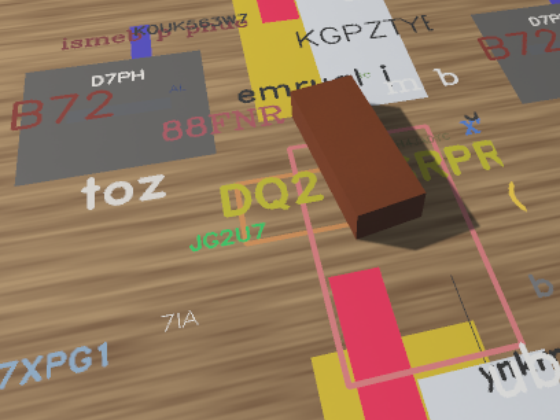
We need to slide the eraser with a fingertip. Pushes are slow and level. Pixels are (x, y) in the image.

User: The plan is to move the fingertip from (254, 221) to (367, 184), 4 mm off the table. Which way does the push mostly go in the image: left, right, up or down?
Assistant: right

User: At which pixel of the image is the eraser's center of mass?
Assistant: (353, 151)

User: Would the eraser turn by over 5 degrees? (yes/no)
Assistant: yes
